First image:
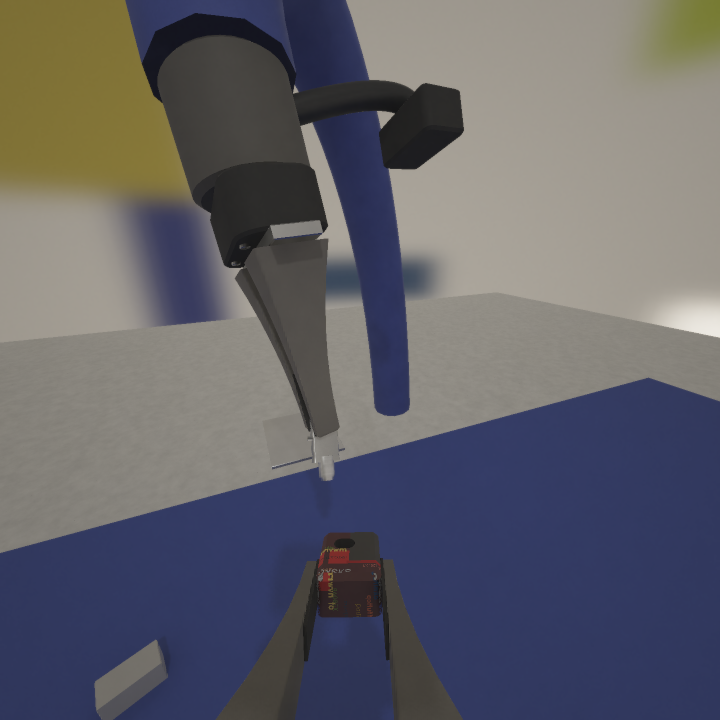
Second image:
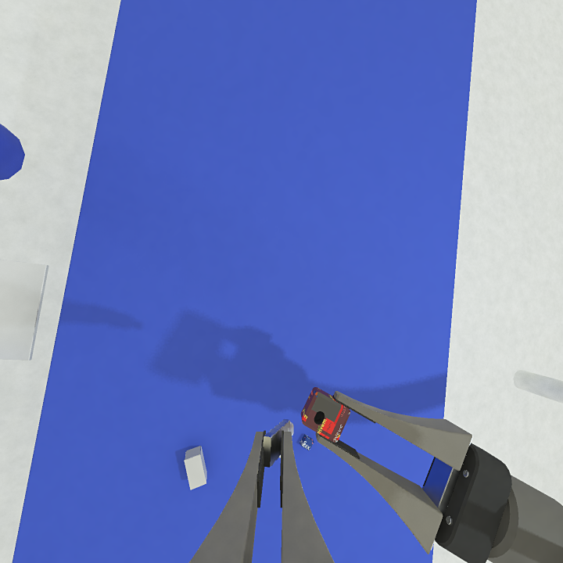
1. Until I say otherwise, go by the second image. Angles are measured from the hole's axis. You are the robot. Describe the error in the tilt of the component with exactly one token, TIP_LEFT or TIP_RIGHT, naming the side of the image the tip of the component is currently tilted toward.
TIP_RIGHT
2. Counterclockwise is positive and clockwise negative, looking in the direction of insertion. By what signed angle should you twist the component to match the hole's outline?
-28°
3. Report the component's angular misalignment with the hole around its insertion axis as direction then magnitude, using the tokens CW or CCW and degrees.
CCW 28
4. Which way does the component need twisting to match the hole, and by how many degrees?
Clockwise, 28°
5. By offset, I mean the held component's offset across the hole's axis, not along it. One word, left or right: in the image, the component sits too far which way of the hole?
left
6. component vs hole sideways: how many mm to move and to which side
22.9 mm, right
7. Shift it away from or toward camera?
Away
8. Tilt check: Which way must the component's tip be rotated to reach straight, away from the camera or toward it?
The tip must be rotated 9° toward the camera.
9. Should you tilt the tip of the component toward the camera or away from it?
toward
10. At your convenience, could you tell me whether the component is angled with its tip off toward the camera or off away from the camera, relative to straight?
Away
